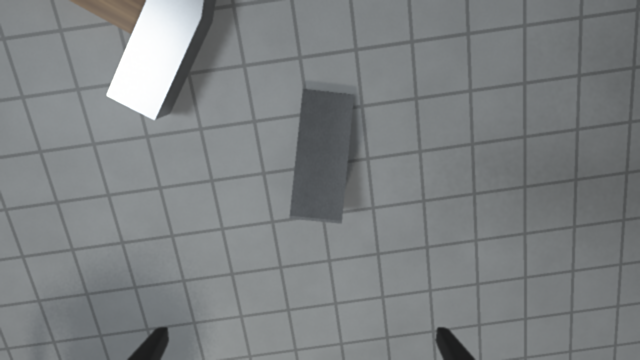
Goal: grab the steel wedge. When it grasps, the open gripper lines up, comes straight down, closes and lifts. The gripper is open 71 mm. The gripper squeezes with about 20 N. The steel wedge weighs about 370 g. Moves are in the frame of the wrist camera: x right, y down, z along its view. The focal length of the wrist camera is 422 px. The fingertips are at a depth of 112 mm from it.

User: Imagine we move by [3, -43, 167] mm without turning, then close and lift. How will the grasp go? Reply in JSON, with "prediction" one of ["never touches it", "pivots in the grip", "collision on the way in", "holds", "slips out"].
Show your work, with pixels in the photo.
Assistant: Open fingertips: [263, 176] and [371, 178]
Their height above the table: 16 mm
Way in: clear.
The fingers overlap it by 8 mm from their tips.
Width at the pads: 33 mm
Once gripped, the pads press on it about 5° from head-on.
Weight: about 370 g
Center of mass: [319, 169], 4 mm horizontally from the middle of where it's gripped
The pads can hold that.
Answer: {"prediction": "holds"}

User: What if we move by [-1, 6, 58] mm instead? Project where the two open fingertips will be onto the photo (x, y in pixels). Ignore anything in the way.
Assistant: [219, 295] and [395, 296]

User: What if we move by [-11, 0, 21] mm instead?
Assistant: [158, 309] and [384, 310]
